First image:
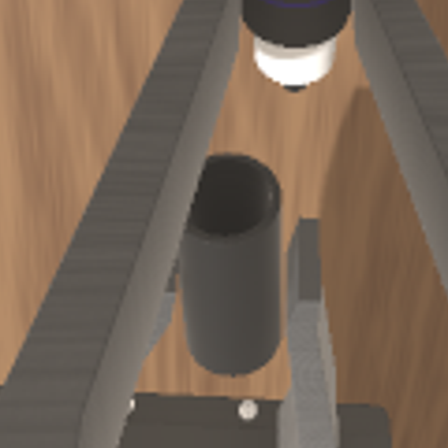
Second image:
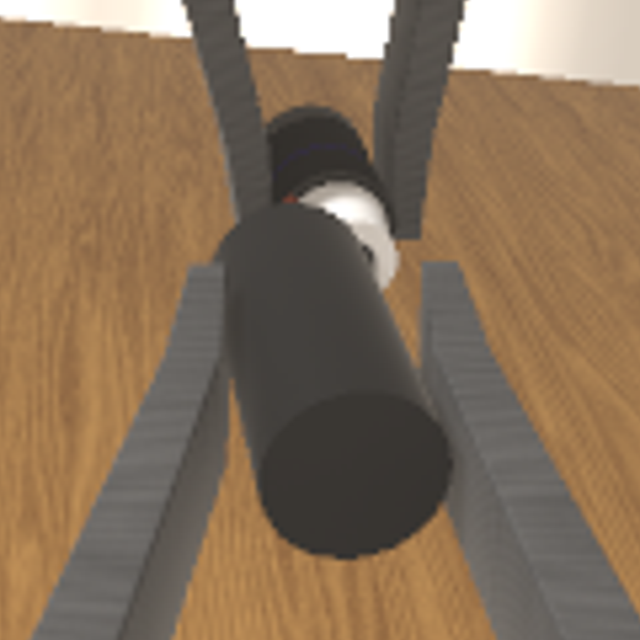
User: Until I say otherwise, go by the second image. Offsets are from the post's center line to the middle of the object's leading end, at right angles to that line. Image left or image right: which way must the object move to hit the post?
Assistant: Image right
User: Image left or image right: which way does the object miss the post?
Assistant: Image left
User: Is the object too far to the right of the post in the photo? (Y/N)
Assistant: N
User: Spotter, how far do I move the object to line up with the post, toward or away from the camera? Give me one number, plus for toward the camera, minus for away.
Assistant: -15.0 mm
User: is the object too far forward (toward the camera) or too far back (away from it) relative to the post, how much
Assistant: too far forward, 15.0 mm
